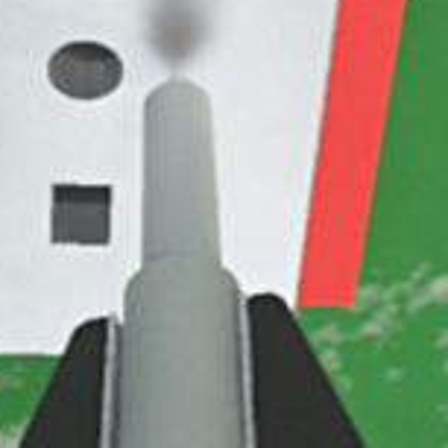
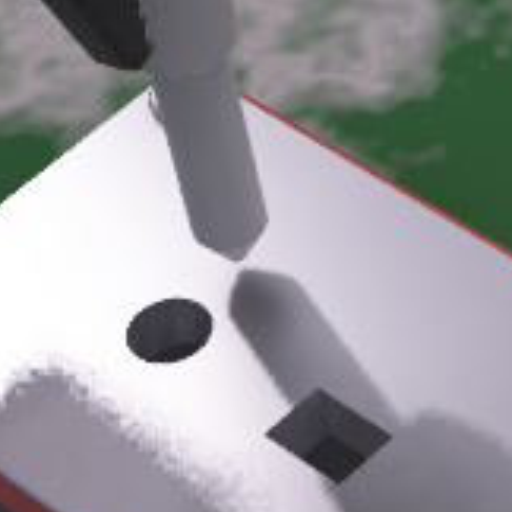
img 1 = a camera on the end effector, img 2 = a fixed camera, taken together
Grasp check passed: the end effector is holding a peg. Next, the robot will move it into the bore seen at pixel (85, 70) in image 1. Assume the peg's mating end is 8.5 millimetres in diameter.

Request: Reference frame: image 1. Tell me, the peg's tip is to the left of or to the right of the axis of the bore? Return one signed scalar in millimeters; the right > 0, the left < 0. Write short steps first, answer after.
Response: Tip at (177, 79), bore at (85, 70)
Gap along the axis ≈ 1.6 mm
Pushed straight in, it lands at (177, 70)
Its miss has a component of 91.7 px to the right
Scale that way ≈ 8.03 px/mm
Offset = 91.7 / 8.03 = 11.4 mm
Answer: +11.4
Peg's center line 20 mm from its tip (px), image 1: (180, 205)
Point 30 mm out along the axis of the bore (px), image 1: (66, 270)
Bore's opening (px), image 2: (169, 330)
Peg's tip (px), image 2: (238, 255)
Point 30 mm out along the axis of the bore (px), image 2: (109, 129)
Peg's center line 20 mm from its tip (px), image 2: (203, 121)
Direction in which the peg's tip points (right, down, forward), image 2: [0.14, 0.66, 0.74]
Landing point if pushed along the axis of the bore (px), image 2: (240, 265)

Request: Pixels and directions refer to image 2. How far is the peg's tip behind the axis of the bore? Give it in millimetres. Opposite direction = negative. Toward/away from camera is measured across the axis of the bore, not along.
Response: +6.6
